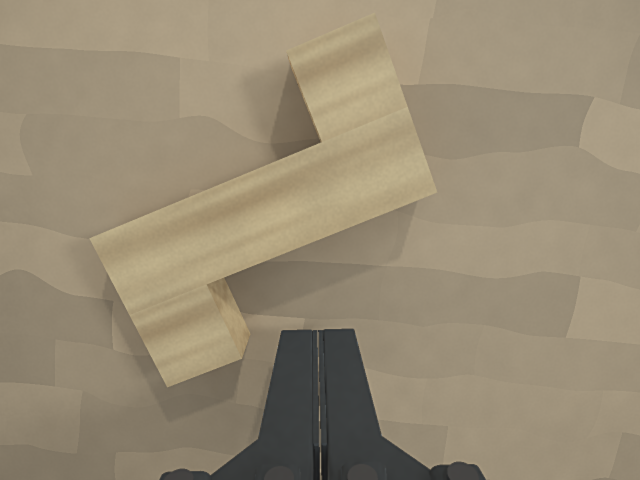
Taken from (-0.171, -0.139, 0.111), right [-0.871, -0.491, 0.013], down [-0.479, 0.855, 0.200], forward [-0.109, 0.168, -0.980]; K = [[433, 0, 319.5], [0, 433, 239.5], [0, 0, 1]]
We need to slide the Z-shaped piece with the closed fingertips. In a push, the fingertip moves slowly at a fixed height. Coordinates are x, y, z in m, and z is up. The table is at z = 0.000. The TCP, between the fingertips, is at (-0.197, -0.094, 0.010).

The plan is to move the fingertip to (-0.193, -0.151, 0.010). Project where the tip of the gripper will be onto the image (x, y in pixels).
(425, 153)

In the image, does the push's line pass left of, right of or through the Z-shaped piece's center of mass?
Right of it

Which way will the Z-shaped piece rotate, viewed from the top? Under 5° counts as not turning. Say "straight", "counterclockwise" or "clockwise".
counterclockwise

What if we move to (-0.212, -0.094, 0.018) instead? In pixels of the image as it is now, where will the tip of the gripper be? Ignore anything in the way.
(373, 405)

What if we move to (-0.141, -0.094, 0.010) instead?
(113, 257)

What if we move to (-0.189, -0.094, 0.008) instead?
(289, 344)

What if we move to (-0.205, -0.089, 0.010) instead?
(334, 391)

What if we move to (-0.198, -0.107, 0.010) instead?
(348, 321)
